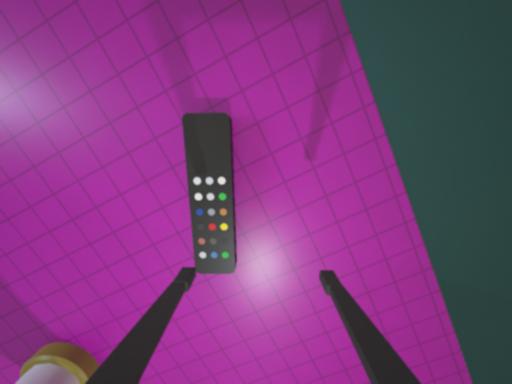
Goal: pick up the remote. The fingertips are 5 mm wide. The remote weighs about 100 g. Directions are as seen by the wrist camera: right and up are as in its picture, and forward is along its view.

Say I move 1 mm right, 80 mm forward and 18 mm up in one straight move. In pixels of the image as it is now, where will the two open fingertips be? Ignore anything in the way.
(219, 225) and (297, 227)

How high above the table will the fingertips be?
8 mm

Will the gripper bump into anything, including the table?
Yes.

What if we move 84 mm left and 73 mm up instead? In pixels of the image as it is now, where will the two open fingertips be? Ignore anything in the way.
(74, 165) and (196, 167)

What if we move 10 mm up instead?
(196, 257) and (318, 260)

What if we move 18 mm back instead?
(187, 282) and (328, 286)

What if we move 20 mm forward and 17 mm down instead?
(203, 283) and (311, 286)

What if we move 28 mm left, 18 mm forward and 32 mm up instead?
(167, 221) and (275, 223)

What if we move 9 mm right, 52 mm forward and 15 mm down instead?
(221, 265) and (311, 267)

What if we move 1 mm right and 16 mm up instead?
(197, 248) and (320, 250)

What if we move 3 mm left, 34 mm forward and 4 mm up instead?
(204, 251) and (303, 254)
